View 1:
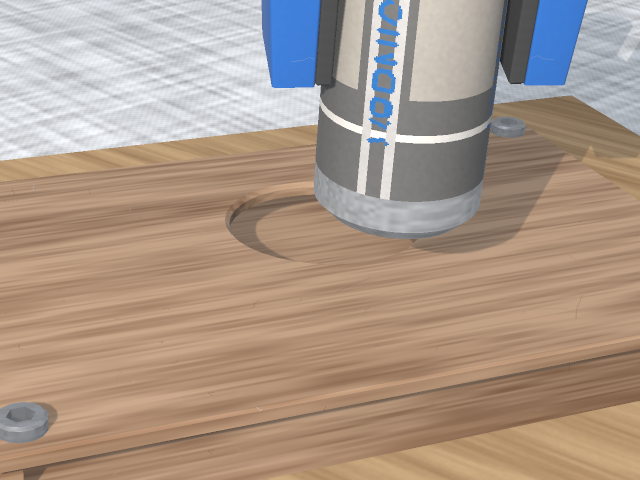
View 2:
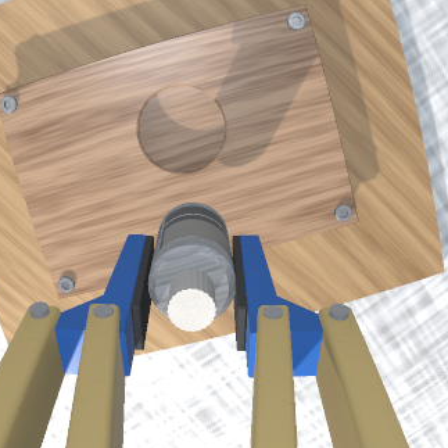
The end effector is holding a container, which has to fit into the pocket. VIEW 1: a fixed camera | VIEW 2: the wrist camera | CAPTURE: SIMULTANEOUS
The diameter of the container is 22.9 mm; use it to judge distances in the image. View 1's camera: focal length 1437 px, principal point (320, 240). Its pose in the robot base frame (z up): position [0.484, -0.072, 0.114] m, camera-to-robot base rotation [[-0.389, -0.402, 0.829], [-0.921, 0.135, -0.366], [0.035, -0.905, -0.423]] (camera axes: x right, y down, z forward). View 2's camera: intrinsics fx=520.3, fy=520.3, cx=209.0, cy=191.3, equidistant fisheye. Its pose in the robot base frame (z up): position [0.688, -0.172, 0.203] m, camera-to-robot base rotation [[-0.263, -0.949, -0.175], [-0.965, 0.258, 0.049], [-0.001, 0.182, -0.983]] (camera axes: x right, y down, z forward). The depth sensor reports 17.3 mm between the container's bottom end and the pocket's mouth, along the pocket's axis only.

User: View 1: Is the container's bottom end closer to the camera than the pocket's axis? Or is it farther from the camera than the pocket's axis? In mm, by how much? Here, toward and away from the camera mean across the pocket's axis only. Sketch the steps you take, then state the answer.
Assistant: Leading end at (395, 206), pocket at (324, 220)
Gap along the axis ≈ 17.3 mm
Pushed straight in, it lands at (388, 316)
Its miss has a component of 92.7 px closer to the camera
Scale that way ≈ 2.86 px/mm
Offset = 92.7 / 2.86 = 32.4 mm
Answer: Closer, 32.4 mm

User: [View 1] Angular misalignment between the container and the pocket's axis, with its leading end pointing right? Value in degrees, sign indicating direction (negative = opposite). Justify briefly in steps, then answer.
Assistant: Leading end at (395, 206)
20 mm back along its center line: (409, 70)
If it were straight, that would be at (404, 67)
The difference has a component of 5.4 px right
At about 7.6 px/mm, that's 5.4 / 7.6 = 0.7 mm
Its back end leans asin(0.7 / 20) = 2° that way, so its leading end points left
Answer: -2

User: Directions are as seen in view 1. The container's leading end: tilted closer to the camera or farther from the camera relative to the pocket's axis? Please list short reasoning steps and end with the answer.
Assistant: Leading end at (395, 206)
20 mm back along its center line: (409, 70)
If it were straight, that would be at (404, 67)
The difference has a component of 2.9 px closer to the camera
At about 2.39 px/mm, that's 2.9 / 2.39 = 1.2 mm
Its back end leans asin(1.2 / 20) = 3° that way, so its leading end points farther from the camera
Answer: Farther
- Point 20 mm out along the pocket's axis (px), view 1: (329, 104)
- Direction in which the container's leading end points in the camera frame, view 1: [-0.07, 0.88, 0.48]
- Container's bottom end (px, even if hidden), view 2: (193, 233)
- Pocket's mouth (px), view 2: (181, 129)
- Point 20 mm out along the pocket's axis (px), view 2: (178, 133)
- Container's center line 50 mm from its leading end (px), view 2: (191, 299)
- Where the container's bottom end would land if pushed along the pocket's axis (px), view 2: (194, 221)

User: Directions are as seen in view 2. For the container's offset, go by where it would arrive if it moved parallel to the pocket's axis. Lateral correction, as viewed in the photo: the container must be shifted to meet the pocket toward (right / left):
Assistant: Left

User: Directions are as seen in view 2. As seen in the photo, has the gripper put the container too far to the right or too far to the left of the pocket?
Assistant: It has put it too far to the right.
